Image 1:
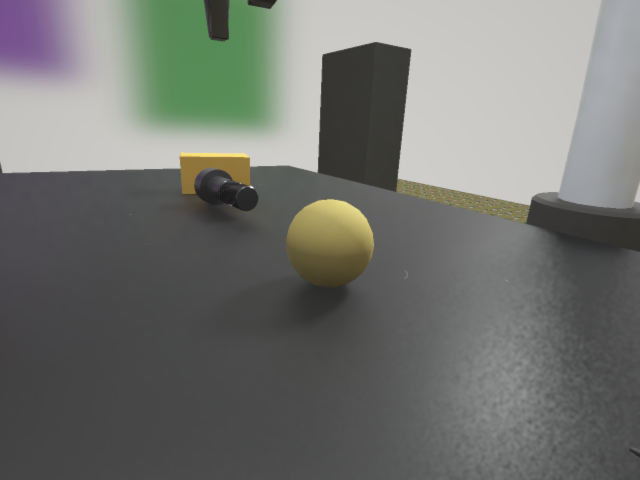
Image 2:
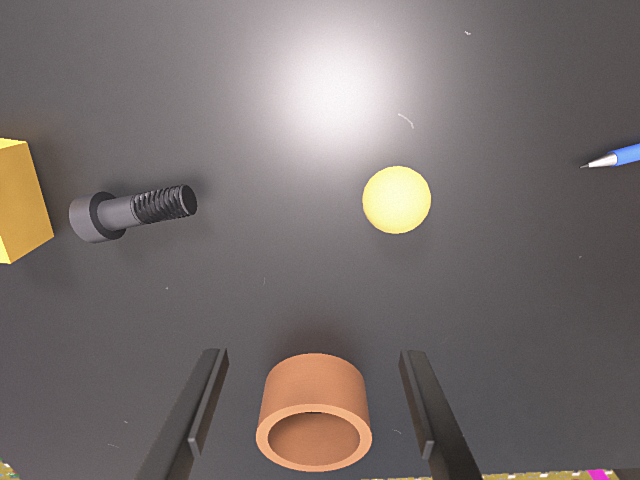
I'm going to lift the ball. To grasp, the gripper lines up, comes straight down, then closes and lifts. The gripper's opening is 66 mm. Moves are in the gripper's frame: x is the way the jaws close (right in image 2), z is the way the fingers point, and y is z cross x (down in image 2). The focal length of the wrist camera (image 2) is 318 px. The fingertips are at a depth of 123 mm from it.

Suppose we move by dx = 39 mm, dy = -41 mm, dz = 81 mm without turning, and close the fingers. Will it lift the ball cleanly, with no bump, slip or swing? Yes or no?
No

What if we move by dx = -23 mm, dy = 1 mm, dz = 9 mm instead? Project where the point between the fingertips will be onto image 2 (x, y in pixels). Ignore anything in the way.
[259, 340]

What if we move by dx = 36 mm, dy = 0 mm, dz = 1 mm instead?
[406, 354]

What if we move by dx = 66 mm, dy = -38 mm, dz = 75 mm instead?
[439, 195]

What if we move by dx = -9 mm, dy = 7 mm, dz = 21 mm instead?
[296, 329]

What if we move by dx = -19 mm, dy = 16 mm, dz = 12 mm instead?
[272, 360]

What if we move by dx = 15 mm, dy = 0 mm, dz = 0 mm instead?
[353, 356]

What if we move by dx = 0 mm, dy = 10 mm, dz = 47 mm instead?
[315, 299]
